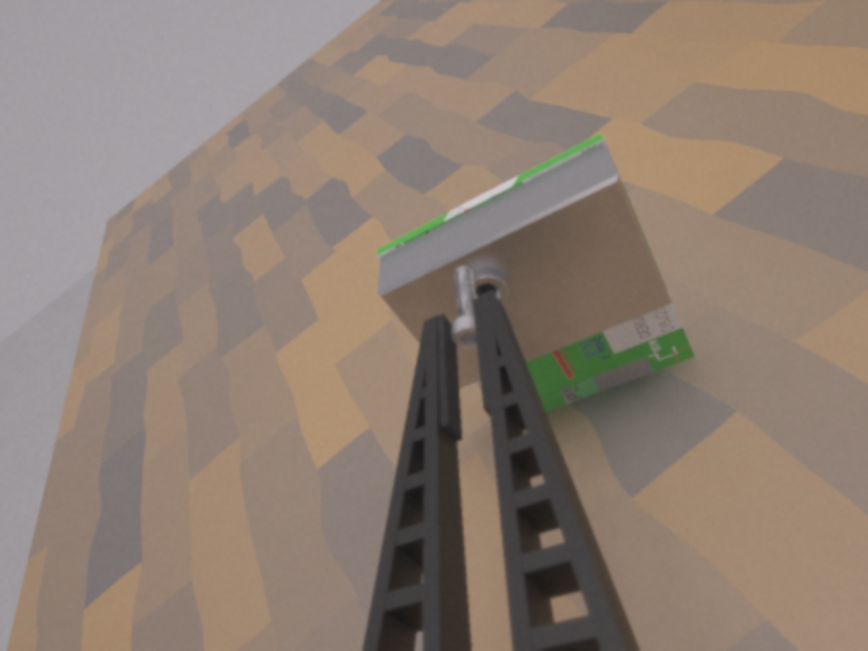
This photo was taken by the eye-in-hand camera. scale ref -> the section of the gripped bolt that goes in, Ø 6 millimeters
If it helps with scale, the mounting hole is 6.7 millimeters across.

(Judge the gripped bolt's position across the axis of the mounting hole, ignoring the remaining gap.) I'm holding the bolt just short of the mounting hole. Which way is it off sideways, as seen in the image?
Left.

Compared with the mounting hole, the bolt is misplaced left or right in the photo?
Left

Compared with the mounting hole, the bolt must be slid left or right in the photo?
Right

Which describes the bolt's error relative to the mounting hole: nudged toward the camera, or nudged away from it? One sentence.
It's nudged toward the camera.

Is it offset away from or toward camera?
Toward

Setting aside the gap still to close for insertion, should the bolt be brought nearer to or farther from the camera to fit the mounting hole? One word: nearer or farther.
farther
